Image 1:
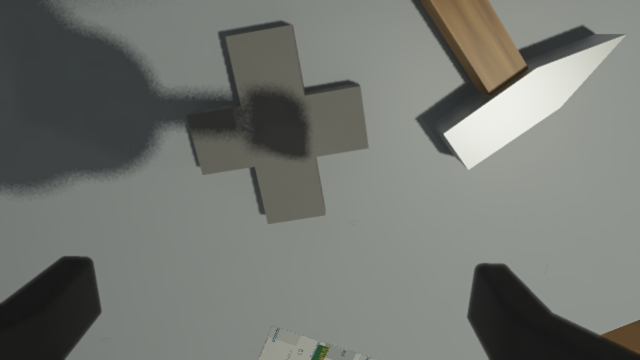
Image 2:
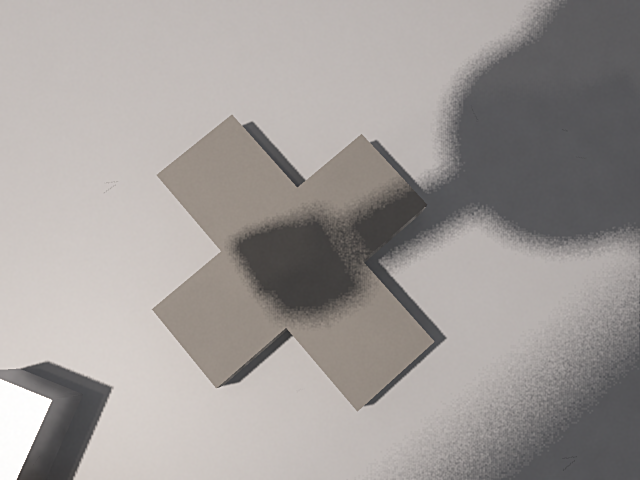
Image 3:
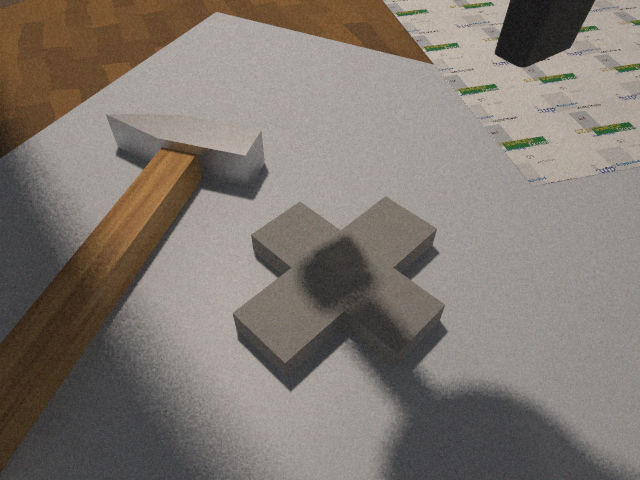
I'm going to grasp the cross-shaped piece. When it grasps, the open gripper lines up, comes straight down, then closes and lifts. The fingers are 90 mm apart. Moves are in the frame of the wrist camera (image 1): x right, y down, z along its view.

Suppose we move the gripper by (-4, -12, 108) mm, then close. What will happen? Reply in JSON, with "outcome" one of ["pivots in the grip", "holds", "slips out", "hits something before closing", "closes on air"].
{"outcome": "holds"}

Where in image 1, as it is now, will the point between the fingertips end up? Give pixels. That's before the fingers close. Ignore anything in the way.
(294, 208)

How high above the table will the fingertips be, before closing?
8 mm
